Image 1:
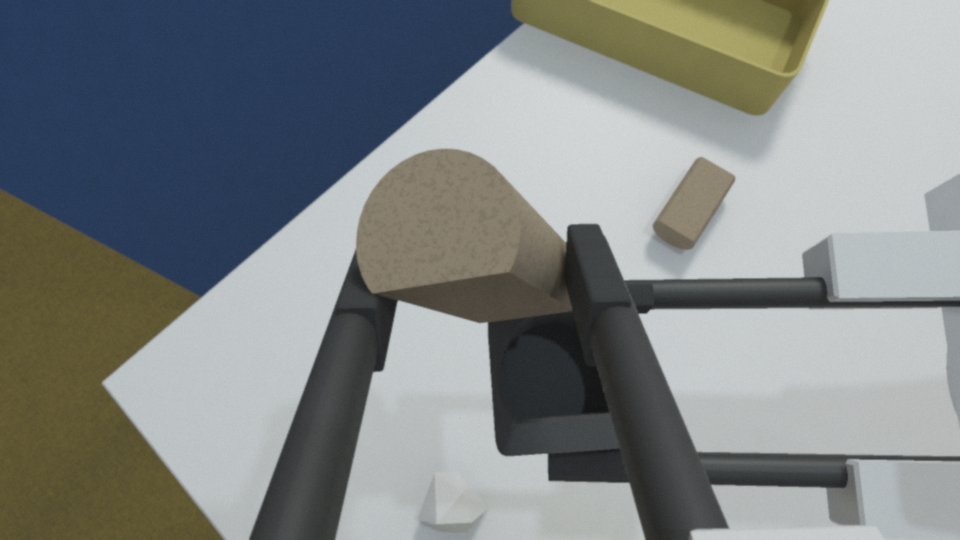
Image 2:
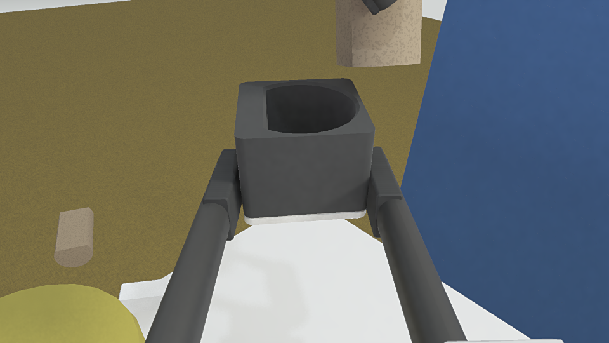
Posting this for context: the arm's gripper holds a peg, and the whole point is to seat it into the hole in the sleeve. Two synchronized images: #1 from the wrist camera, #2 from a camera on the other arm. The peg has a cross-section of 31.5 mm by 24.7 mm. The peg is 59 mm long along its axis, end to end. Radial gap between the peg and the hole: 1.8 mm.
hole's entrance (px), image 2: (300, 104)
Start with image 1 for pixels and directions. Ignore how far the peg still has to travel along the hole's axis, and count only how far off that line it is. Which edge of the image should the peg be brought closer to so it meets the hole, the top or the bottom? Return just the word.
bottom
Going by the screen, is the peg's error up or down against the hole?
The error is up on the screen.
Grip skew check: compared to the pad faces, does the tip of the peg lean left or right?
right
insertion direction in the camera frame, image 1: [0.00, 0.23, 0.97]
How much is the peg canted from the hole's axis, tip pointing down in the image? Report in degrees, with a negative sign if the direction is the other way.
-2
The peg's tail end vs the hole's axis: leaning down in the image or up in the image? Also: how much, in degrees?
down, 2°
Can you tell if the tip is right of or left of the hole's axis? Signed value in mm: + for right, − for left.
-12
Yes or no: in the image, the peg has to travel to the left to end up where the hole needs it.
No
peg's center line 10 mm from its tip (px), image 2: (370, 32)
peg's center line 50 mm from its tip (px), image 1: (452, 243)
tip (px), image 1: (522, 283)
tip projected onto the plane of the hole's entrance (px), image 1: (520, 289)
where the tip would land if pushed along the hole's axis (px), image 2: (368, 88)
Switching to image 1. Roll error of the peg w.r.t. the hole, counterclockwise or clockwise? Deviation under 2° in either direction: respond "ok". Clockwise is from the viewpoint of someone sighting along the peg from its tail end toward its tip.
ok
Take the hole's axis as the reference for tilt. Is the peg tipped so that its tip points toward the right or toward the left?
Its tip points toward the right.
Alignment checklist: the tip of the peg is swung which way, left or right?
right
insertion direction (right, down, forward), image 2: [0.00, 0.82, 0.57]
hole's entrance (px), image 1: (565, 375)
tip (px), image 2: (370, 64)
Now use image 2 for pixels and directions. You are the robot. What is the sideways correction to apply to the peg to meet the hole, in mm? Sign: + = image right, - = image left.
-22 mm
